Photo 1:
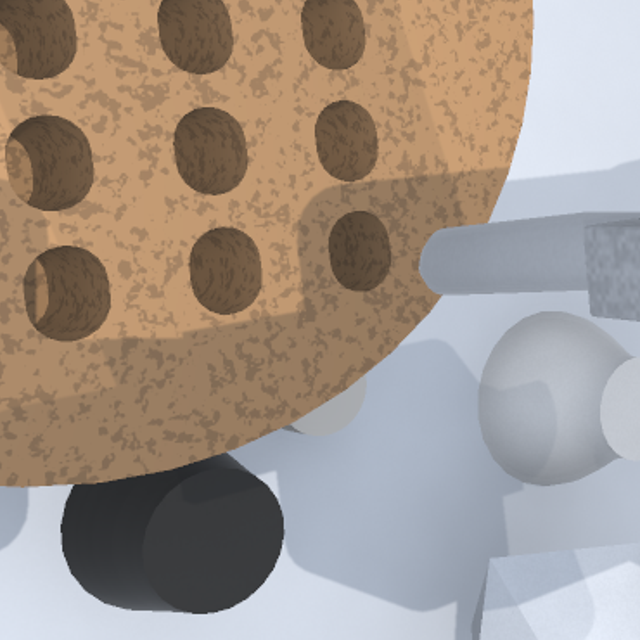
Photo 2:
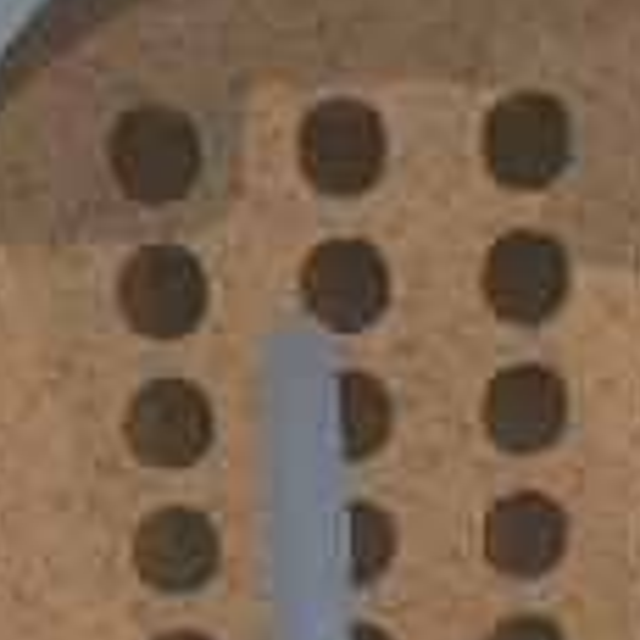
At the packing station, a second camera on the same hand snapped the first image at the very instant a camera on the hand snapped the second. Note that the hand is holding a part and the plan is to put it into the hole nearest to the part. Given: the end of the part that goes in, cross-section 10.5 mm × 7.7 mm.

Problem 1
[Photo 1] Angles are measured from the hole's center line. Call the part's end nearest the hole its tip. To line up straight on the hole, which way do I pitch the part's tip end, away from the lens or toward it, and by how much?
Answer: Toward the lens, 2.0°
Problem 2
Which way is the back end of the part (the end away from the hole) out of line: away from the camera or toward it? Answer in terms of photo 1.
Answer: Toward it
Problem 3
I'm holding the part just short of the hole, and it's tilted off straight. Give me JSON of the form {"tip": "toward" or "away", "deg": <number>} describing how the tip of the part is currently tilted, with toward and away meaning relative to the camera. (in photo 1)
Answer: {"tip": "away", "deg": 2.0}
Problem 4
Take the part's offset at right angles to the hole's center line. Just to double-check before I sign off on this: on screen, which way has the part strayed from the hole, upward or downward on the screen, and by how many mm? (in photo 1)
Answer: Upward, 1.2 mm
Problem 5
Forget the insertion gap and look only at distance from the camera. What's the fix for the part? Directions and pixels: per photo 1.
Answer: Move it toward the camera.
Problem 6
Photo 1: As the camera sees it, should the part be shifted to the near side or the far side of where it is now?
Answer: the near side
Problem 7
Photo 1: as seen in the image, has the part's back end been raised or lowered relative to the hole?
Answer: it's been raised.
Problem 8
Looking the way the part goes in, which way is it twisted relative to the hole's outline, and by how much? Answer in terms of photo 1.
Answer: Clockwise, 19.9°
